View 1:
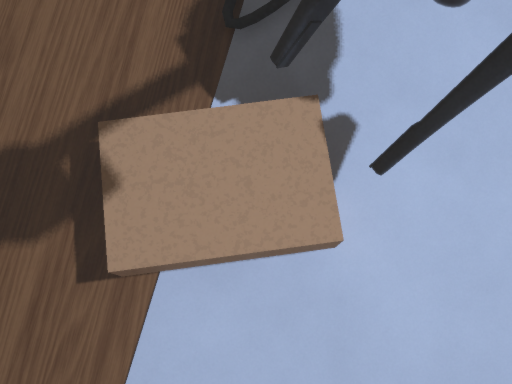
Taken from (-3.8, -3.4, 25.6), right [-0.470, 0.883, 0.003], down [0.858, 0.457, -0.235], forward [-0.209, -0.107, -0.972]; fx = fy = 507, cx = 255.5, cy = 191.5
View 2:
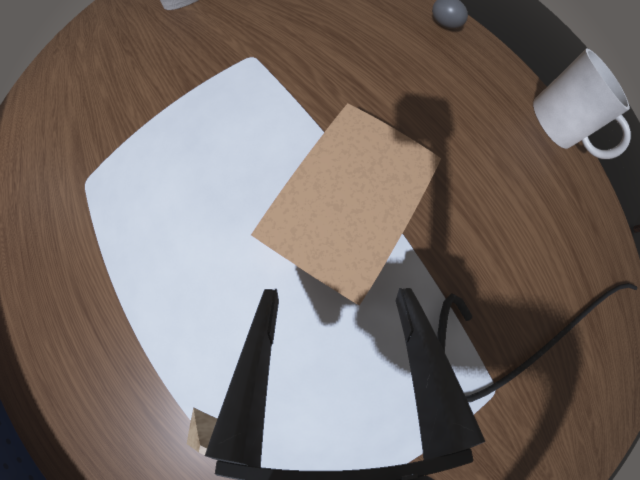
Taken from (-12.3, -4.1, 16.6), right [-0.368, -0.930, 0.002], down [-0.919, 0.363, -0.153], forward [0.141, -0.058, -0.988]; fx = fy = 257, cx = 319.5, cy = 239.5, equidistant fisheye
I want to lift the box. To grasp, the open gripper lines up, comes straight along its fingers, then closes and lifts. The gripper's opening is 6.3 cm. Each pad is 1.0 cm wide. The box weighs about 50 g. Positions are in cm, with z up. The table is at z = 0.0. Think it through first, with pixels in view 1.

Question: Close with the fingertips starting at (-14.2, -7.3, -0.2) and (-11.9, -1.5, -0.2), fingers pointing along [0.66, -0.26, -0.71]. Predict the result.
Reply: Open fingertips: (280, 105) and (359, 191)
Their height above the table: -0.2 cm
Way in: a finger hits the table at (372, 183).
Answer: A finger hits the table on the way in.
